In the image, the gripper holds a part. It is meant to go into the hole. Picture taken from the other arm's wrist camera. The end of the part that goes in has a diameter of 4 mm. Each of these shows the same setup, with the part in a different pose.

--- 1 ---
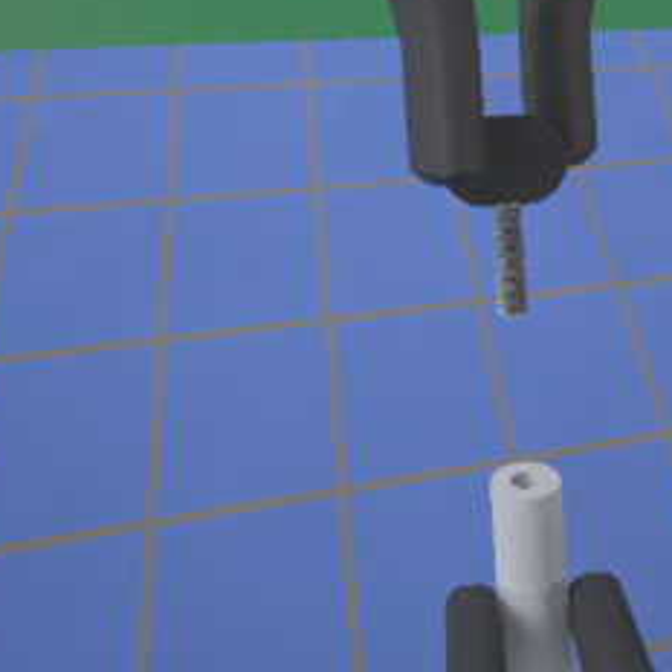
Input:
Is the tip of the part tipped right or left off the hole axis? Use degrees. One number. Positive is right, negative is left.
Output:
0.0

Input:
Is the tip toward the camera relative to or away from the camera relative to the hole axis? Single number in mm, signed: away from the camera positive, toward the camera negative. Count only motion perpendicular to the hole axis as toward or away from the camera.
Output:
0.0
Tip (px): (514, 313)
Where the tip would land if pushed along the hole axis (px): (525, 480)

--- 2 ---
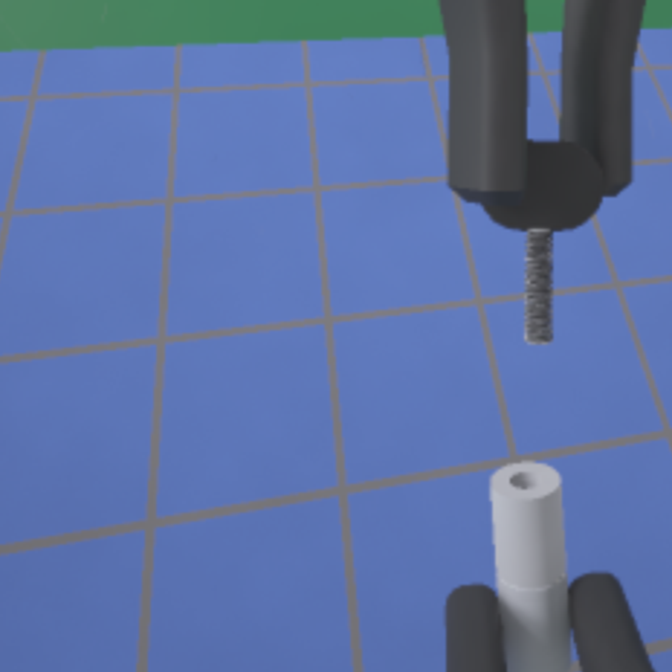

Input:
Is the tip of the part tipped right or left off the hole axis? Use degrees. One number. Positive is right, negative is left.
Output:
-4.6

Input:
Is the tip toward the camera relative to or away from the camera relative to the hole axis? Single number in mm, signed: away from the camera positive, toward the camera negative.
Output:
-1.1
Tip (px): (538, 341)
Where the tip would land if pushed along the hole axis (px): (547, 483)

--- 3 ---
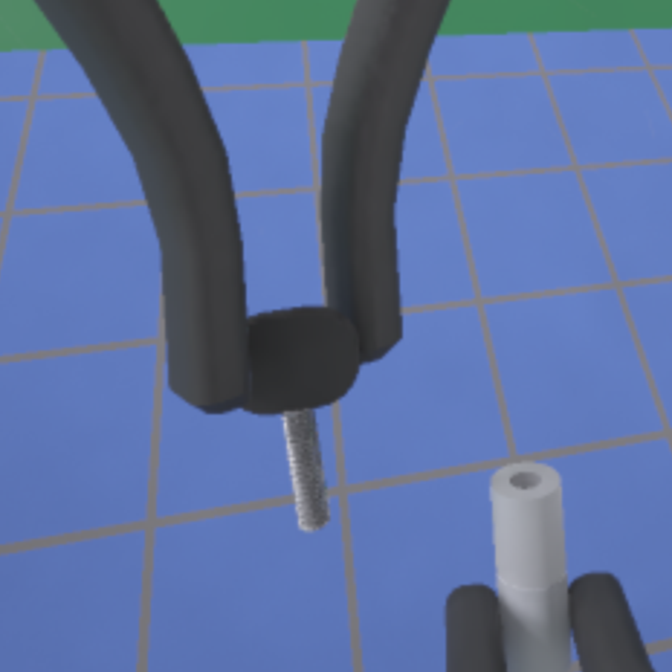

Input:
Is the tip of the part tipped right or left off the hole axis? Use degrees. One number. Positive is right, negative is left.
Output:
4.2

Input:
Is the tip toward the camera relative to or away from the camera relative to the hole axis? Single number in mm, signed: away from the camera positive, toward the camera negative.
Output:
-6.5
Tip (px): (315, 521)
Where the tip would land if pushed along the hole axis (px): (315, 533)

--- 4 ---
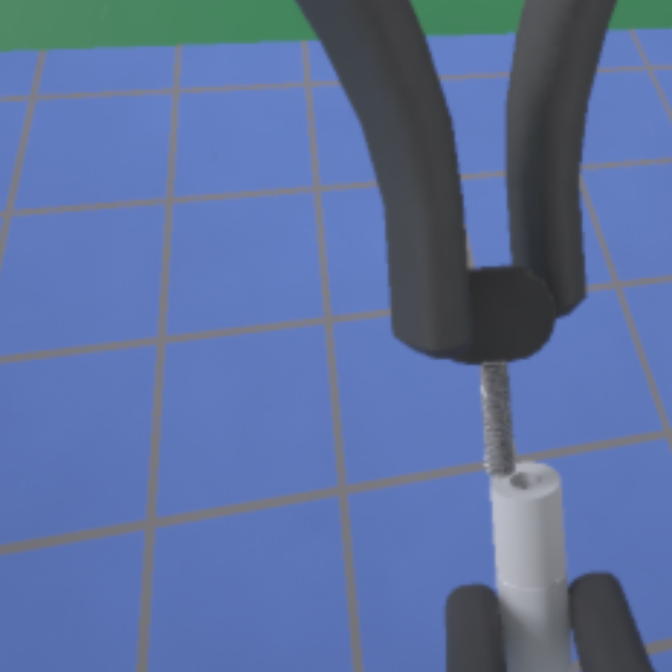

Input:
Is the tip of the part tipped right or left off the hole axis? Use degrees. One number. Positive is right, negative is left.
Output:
0.0

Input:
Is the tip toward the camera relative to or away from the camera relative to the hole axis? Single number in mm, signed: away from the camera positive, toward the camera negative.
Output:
-2.5
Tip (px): (500, 471)
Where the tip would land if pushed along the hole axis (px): (502, 491)

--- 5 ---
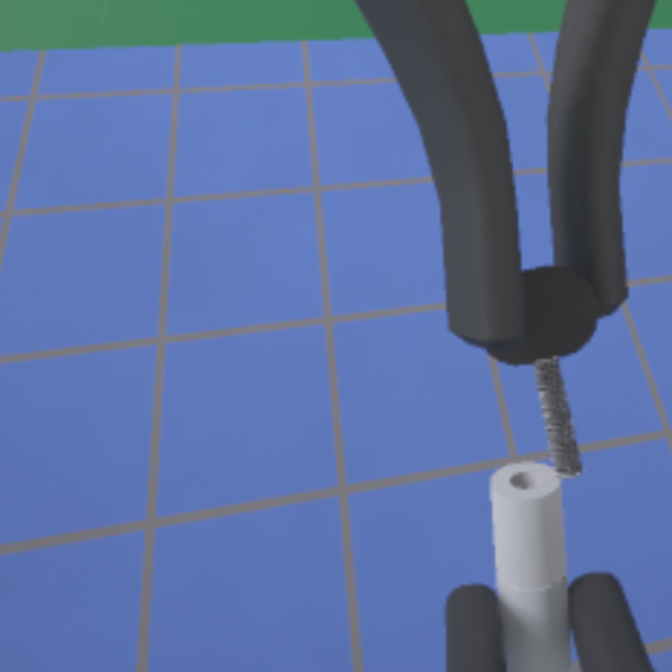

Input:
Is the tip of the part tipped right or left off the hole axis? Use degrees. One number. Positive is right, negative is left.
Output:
8.3

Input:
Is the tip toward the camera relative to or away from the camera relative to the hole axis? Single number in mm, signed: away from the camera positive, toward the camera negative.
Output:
-1.4
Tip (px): (569, 473)
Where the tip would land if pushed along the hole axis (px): (569, 484)

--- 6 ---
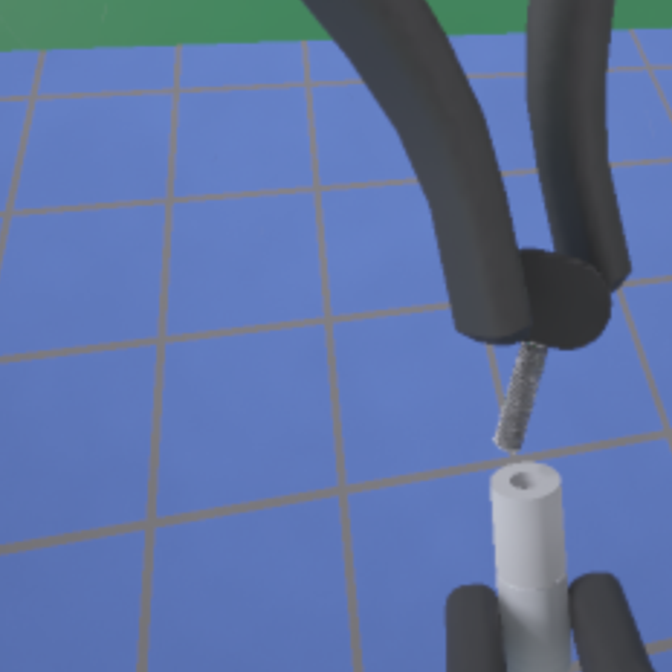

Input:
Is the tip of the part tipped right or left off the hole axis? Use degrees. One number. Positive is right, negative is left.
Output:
-19.2

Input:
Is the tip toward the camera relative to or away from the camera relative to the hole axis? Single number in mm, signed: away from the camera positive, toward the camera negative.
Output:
0.3
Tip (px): (507, 445)
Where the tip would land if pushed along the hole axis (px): (509, 479)

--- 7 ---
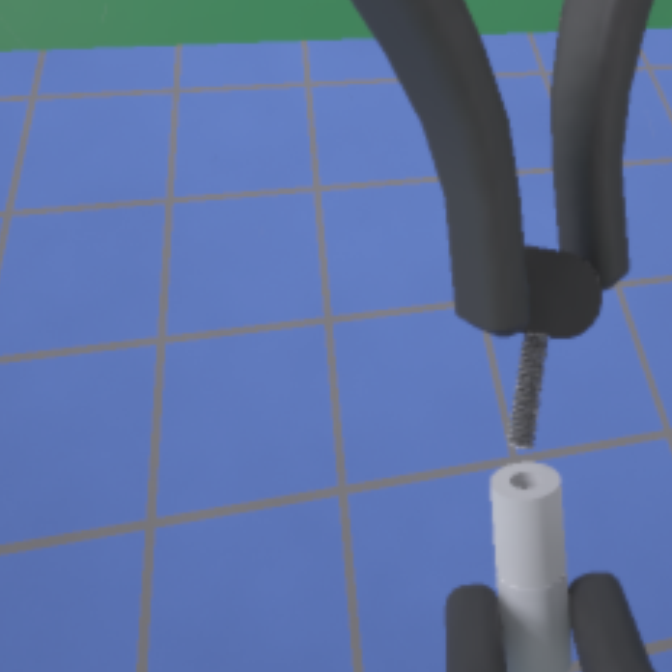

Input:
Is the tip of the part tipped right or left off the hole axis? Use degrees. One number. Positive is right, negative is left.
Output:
-12.9

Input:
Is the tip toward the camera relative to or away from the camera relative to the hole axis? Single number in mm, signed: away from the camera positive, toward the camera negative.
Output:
2.0
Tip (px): (520, 445)
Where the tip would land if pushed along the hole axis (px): (522, 472)

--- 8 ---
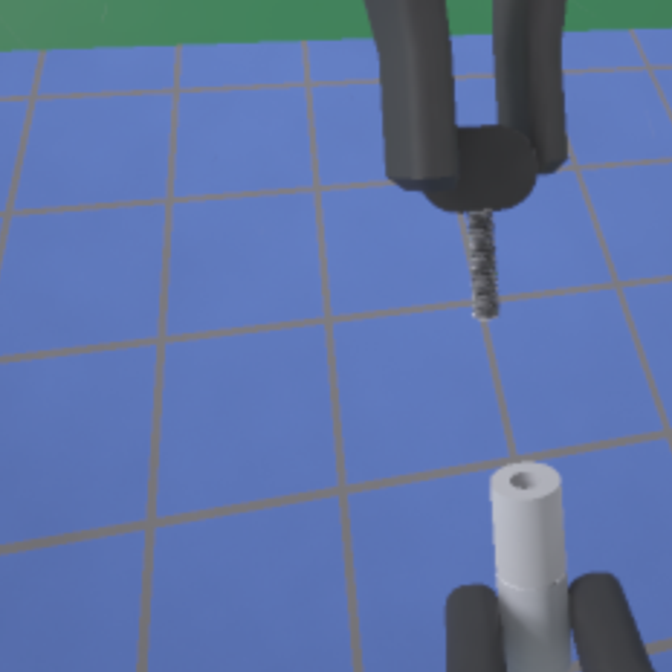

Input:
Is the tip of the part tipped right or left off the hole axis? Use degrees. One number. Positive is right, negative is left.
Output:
-0.3

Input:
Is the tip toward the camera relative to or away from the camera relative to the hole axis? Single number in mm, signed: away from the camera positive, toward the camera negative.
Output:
4.1
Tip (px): (486, 316)
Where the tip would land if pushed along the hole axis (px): (496, 466)
